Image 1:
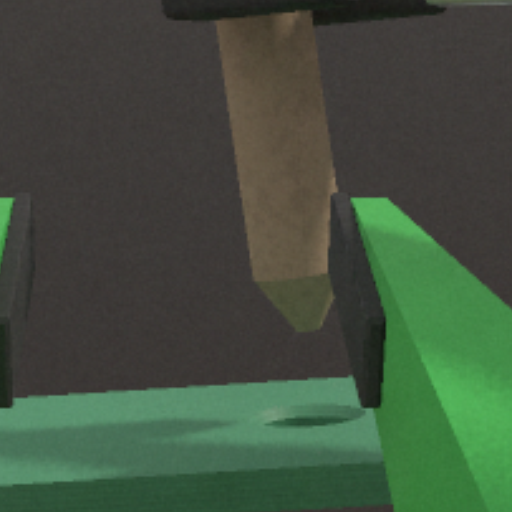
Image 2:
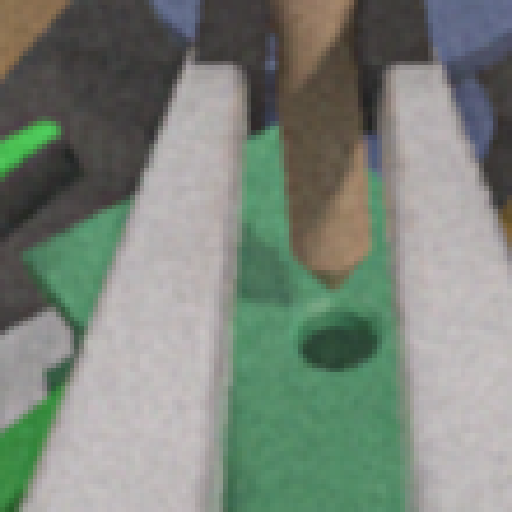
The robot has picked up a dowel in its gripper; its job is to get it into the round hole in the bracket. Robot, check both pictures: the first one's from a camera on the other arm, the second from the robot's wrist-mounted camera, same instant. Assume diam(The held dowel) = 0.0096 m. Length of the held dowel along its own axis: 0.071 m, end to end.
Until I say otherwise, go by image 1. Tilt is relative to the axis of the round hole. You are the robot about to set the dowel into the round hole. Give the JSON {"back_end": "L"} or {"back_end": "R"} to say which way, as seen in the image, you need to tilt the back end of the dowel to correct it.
{"back_end": "R"}
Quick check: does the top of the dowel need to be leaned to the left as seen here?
No.
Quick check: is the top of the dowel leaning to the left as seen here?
Yes.
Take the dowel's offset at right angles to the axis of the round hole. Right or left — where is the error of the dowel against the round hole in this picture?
Right
